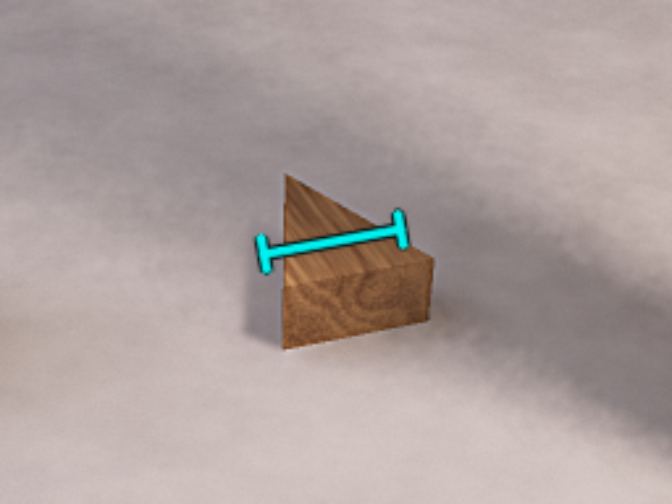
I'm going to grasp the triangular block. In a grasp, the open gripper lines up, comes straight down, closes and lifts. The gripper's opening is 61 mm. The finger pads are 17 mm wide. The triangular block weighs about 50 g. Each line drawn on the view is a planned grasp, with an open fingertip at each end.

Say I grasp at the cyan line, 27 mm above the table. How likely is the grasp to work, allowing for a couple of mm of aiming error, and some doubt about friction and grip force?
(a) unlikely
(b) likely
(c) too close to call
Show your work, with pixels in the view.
Open fingertips: (263, 254) and (400, 229)
Way in: clear.
The fingers overlap it by 4 mm from their tips.
Width at the pads: 47 mm
Once gripped, the pads press on it about 20° from head-on.
Weight: about 50 g
Center of mass: (332, 268), 2 mm horizontally from the middle of where it's gripped
The pads can hold that.
Answer: b
